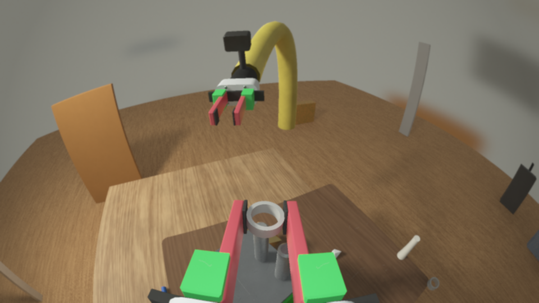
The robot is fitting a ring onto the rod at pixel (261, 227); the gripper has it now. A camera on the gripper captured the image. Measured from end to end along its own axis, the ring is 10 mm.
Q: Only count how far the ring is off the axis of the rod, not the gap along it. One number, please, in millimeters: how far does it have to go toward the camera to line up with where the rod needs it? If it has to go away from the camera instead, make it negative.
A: -12.6 mm
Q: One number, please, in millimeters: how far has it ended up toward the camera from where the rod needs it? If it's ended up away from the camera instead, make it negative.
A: +12.6 mm
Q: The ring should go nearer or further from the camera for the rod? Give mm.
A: Further, 12.6 mm.
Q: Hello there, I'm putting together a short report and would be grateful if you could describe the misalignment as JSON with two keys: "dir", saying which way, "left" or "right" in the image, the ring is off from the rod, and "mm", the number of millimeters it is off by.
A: {"dir": "right", "mm": 2.7}
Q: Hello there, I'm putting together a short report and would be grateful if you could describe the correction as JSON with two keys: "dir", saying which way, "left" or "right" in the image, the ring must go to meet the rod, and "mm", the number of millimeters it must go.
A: {"dir": "left", "mm": 2.7}
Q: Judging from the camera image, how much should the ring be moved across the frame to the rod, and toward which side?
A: 2.7 mm toward the left
